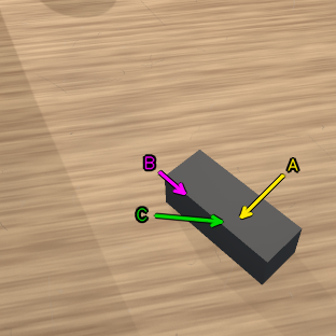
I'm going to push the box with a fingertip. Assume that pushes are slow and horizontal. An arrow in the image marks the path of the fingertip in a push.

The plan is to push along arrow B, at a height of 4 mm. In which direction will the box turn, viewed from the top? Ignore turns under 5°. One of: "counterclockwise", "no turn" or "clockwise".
no turn
